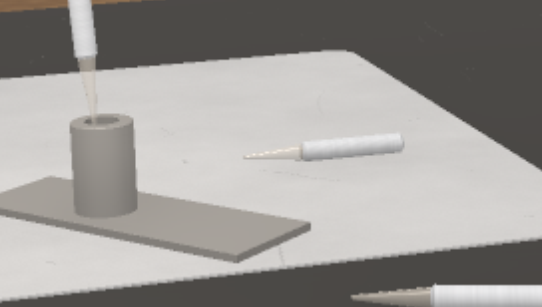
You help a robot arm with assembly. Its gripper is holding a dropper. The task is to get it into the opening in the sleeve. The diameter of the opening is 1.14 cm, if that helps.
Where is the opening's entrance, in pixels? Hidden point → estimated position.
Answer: (101, 120)

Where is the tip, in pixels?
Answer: (94, 123)

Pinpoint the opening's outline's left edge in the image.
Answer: (83, 121)

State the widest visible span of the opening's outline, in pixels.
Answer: 35 px

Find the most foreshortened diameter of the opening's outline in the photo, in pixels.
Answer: 8 px

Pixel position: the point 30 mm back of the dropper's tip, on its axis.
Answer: (83, 30)

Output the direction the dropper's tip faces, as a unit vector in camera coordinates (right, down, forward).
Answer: [0.12, 0.99, 0.02]

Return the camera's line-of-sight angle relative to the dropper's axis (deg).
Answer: 82°

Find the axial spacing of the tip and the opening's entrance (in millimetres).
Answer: 1 mm

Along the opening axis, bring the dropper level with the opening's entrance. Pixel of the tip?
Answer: (94, 126)

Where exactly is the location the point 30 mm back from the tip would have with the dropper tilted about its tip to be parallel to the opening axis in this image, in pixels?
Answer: (89, 31)

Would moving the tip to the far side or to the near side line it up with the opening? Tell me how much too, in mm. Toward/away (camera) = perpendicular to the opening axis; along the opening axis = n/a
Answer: Can't tell exactly from this view: somewhere between 1 mm to the far side and 14 mm to the far side. I'd look again from closer, or from another side.

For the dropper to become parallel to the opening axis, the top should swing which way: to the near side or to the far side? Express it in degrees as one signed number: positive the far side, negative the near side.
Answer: -5

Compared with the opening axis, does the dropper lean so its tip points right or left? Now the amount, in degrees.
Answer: Right, 4°

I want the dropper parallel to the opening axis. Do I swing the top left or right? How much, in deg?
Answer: Right, 4°

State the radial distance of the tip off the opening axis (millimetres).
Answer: 7 mm
